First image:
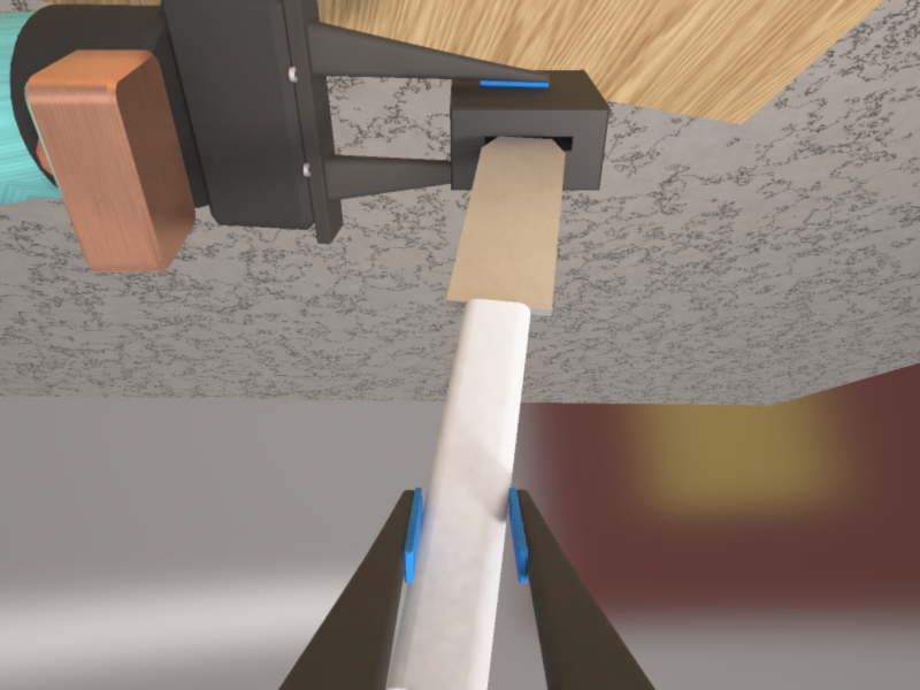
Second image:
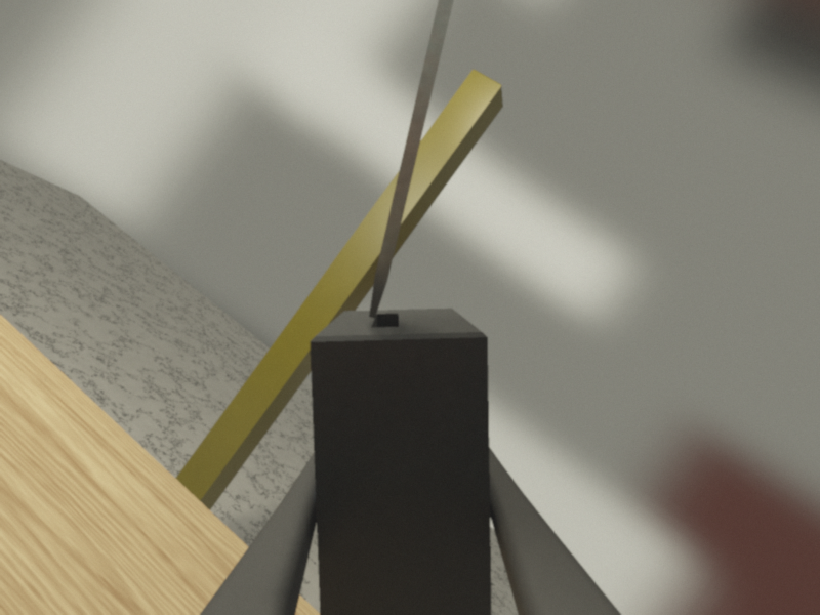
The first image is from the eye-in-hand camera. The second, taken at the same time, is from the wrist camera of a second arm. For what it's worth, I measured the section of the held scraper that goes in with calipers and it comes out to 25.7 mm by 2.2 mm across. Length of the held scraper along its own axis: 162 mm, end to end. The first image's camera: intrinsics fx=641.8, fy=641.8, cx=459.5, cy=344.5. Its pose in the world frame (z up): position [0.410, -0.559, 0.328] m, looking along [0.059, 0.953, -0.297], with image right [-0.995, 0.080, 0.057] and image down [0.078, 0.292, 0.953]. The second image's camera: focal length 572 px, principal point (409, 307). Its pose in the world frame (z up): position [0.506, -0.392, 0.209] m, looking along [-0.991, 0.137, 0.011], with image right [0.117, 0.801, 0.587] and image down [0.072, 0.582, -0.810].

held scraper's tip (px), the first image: (525, 139)
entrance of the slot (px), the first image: (528, 143)
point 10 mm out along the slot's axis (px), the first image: (531, 154)
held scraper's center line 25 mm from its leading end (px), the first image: (517, 187)
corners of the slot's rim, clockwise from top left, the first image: (484, 136), (573, 136), (571, 151), (484, 151)
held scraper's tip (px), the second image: (374, 307)
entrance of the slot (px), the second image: (386, 319)
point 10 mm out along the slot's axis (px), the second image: (385, 268)
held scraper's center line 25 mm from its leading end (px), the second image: (404, 178)
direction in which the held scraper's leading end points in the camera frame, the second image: [-0.23, 0.95, 0.22]
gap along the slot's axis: 3 mm
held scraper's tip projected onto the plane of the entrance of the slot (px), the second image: (374, 320)
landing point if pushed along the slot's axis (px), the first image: (524, 136)

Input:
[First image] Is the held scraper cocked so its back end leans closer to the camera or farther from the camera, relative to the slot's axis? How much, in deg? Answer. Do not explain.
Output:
12 deg farther

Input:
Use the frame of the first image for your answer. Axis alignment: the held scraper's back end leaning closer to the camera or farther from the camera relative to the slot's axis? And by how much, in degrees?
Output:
12 deg farther

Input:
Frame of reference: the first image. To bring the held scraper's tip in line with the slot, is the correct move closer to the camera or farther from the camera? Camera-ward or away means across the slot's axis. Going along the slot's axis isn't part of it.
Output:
farther

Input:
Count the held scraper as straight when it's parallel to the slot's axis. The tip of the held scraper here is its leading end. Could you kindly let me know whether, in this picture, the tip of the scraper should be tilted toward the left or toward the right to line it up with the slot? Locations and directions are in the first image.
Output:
The tip should be tilted toward the left.

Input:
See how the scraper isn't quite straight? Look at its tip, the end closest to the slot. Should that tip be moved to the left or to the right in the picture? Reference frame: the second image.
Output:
Right

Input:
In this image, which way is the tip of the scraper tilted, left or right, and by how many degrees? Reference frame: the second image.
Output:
Left, 14 degrees
